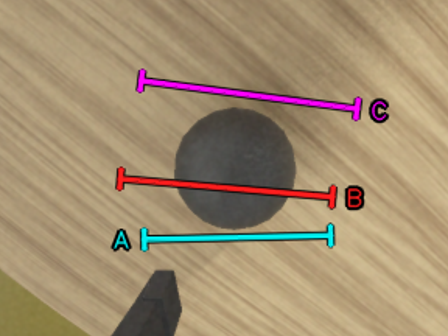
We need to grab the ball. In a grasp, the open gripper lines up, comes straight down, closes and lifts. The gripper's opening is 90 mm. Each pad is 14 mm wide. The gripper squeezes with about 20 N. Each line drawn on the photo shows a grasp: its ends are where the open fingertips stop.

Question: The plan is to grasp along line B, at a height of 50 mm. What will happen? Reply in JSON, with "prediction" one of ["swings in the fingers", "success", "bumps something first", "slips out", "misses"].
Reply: {"prediction": "slips out"}
